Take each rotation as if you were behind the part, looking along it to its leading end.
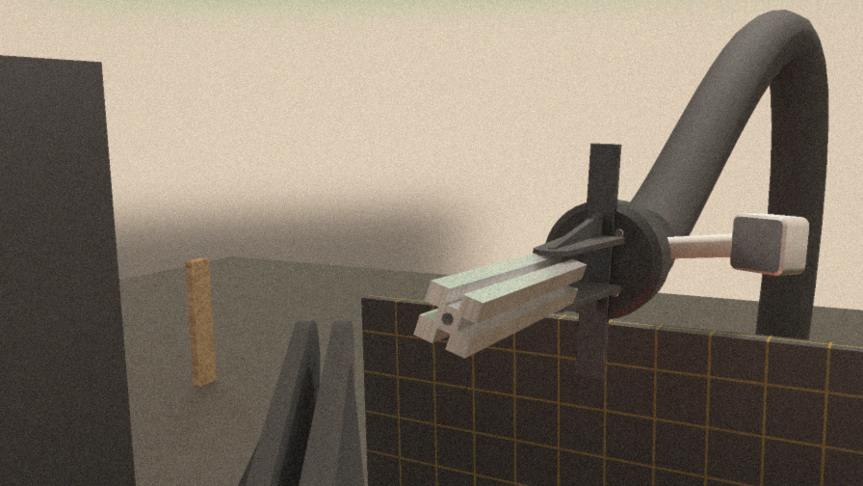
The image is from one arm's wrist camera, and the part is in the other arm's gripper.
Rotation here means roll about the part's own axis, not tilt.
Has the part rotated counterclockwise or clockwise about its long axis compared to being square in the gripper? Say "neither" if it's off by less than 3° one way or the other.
Counterclockwise
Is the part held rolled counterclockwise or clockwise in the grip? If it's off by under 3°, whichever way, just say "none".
Counterclockwise
